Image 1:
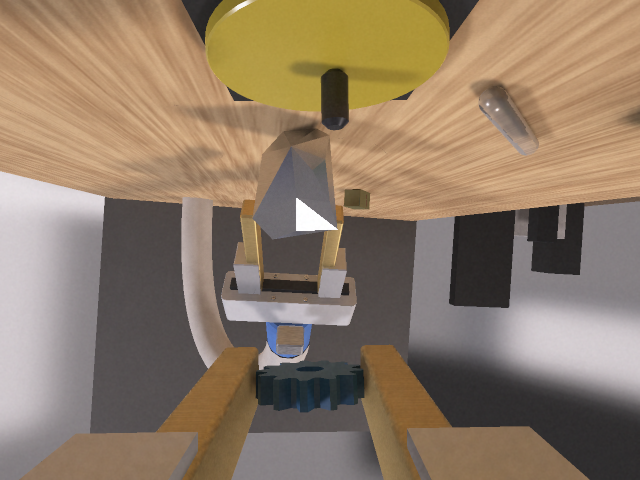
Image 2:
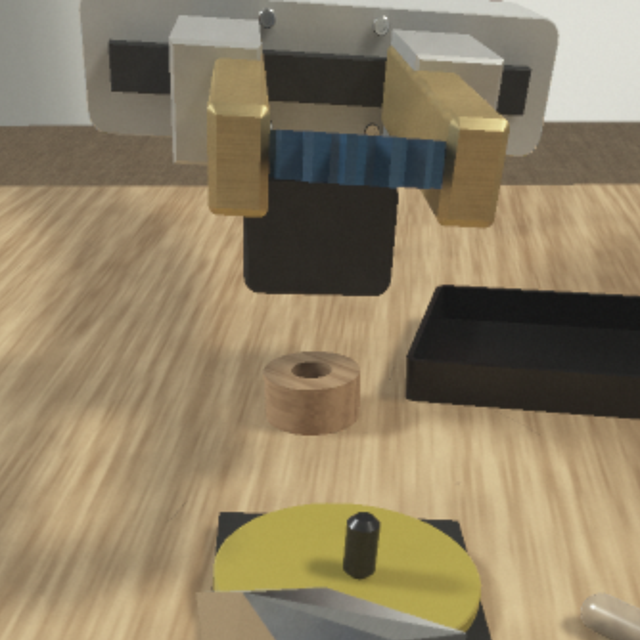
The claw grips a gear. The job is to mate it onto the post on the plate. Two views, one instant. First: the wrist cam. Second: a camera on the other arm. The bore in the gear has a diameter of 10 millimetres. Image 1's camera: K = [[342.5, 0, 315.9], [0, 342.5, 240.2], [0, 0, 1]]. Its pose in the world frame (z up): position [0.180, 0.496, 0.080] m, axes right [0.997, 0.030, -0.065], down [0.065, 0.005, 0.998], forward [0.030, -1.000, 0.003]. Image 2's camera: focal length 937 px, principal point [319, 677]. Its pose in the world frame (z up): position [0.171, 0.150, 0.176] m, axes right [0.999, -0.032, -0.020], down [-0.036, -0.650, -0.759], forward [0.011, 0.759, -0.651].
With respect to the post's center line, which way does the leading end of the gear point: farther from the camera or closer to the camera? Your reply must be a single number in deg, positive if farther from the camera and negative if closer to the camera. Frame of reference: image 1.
11

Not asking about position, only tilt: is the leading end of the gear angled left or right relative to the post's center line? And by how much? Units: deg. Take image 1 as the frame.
1° left
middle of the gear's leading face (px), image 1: [309, 368]
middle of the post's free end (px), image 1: [335, 127]
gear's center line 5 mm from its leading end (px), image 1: [310, 383]
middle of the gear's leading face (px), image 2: [354, 182]
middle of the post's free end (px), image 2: [364, 516]
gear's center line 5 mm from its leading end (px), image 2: [356, 156]
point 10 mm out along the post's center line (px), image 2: [367, 484]
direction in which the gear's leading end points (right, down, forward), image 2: [-0.06, 0.87, 0.49]
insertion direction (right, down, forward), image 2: [-0.06, 0.76, 0.65]
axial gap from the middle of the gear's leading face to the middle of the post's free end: 84.6 mm
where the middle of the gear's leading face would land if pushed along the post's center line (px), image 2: [328, 519]
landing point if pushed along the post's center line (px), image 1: [305, 129]

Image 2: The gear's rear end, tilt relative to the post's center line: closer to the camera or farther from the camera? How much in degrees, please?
11° farther

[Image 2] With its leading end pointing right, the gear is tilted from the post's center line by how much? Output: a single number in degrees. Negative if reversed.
1
